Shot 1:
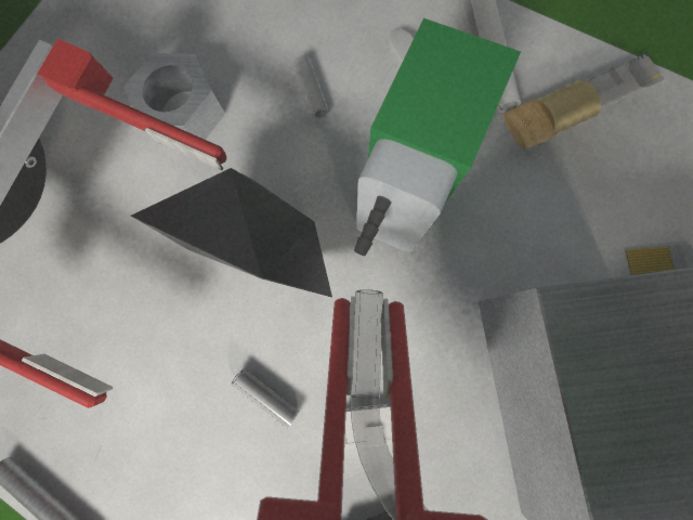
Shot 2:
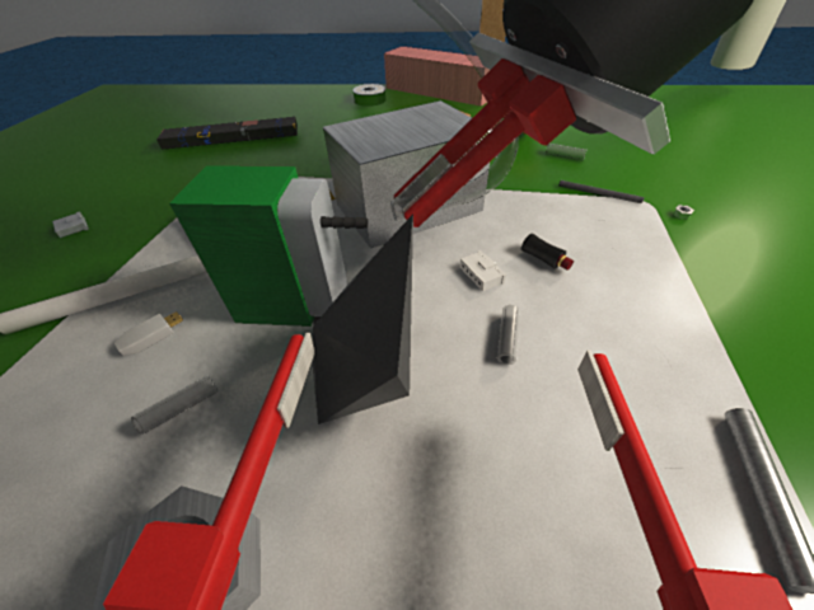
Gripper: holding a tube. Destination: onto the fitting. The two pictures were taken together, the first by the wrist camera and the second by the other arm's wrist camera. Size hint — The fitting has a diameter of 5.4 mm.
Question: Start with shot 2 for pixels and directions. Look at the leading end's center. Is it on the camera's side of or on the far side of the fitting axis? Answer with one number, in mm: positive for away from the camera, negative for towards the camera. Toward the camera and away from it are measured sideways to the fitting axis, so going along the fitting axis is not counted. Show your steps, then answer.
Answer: Shot 2: leading end at (393,211), fitting at (367,223)
Shot 1: leading end at (369,291), fitting at (359,253)
Let g be the gap along the axis, d the offset away from shot 2's camera, and s the offset downward in shot 2
s ≈ -5.4 mm
In shot 2 it looks 11.5 mm out along the axis: 0.98 g + 0.19 d = 11.5
In shot 1 it looks 8.0 mm across the axis (right is positive): 0.87 d - 0.49 s = 8.0
Solving: g = 10.5 mm, d = 6.2 mm
Answer: 6.2

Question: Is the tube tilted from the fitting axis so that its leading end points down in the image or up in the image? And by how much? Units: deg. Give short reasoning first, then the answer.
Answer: Leading end at (393,211)
30 mm back along its center line: (456,195)
If it were straight, that would be at (461,212)
The difference has a component of 17.2 px up in the image
At about 2.31 px/mm, that's 17.2 / 2.31 = 7.4 mm
Its rear end leans asin(7.4 / 30) = 14° that way, so its leading end points down in the image
Answer: 14° down

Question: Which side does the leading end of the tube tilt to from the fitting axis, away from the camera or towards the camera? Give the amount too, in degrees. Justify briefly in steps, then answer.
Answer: If it were straight, the tube would be seen about 83° from end-on
It's seen about 100° from end-on
Its rear end leans 100 - 83 = 17° away from the camera, so its leading end points towards the camera
Answer: 17° towards
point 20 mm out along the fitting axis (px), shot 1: (334,308)
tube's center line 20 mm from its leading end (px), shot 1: (366,355)
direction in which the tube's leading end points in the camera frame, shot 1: [0.07, -0.97, 0.24]
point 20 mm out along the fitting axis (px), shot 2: (413,224)
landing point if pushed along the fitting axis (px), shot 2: (370,210)
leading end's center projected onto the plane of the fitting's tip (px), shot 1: (382,262)

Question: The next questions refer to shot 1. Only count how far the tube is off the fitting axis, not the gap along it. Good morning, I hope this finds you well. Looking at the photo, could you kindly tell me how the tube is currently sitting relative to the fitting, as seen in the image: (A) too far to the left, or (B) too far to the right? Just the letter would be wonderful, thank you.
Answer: B
